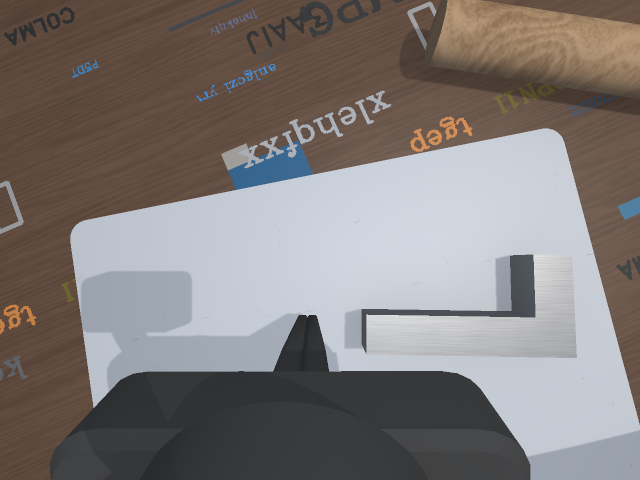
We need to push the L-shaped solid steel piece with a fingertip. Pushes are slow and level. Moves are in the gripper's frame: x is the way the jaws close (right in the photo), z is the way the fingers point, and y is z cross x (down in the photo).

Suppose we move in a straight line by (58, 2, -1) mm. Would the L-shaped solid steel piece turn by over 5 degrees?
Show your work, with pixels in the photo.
The push goes from (307, 318) to (415, 321).
In the photo, it goes mostly right.
The center of mass is at (480, 320). Projected to the push's height, it's at (485, 322).
The push's line passes through the center of mass.
Pushing right, through the center of mass, slides it with almost no turn.
Answer: No
